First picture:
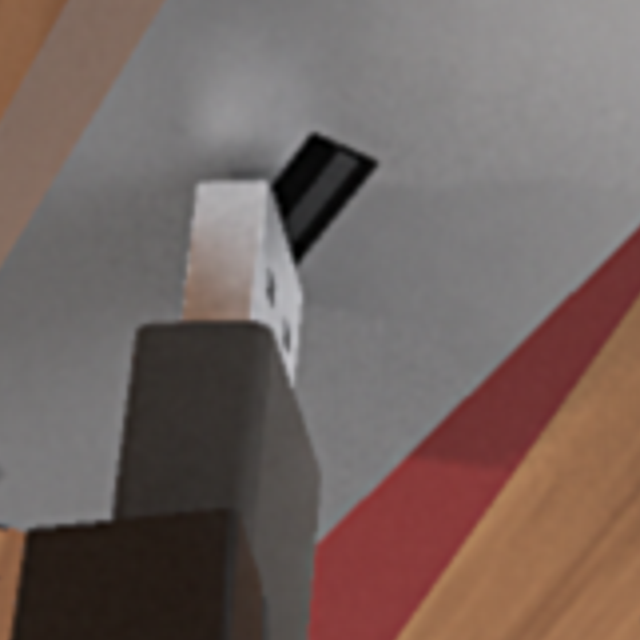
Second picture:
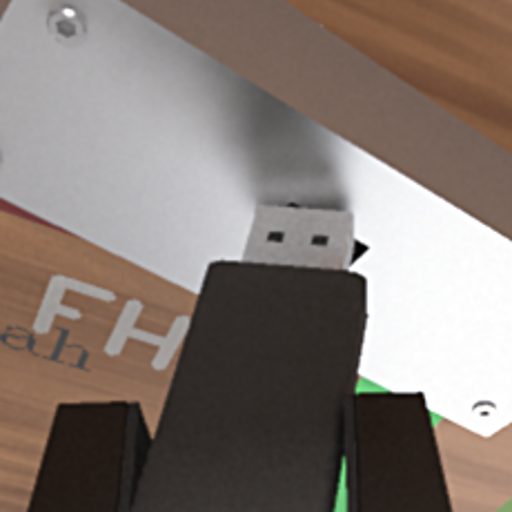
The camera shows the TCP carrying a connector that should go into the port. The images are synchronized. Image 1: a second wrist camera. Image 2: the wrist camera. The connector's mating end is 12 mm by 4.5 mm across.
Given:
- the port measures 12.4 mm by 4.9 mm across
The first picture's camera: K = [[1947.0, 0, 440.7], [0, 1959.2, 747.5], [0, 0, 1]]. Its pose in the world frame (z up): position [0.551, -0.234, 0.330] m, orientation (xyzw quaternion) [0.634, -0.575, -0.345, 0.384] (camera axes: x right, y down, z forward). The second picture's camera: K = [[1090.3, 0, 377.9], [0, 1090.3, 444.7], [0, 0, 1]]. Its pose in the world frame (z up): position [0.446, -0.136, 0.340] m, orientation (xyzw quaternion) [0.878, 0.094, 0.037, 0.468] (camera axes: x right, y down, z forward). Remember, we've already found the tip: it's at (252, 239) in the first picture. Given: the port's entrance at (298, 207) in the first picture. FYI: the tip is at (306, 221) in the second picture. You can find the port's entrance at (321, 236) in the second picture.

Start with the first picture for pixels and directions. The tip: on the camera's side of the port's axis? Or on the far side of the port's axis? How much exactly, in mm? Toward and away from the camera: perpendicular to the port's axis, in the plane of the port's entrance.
far side, 2.3 mm
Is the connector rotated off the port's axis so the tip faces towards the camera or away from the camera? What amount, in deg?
towards, 6°
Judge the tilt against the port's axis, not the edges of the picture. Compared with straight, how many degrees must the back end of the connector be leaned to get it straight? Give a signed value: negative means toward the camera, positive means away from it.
-6°
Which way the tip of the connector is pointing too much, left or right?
It points too much to the right.
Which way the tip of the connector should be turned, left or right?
It should be turned to the left.
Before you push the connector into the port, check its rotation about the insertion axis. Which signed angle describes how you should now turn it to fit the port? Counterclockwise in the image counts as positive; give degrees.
-38°
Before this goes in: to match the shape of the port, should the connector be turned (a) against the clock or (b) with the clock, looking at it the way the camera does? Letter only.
b
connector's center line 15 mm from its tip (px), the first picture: (230, 443)
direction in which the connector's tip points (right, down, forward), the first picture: [0.05, -0.93, 0.37]
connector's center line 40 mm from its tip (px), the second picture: (242, 484)
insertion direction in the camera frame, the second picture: [0.02, -0.83, 0.56]
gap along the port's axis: 0.8 mm
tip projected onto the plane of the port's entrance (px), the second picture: (307, 216)
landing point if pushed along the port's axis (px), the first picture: (252, 229)
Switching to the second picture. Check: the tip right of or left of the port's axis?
left
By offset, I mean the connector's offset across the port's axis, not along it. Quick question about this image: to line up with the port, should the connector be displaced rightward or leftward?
It should be displaced rightward.
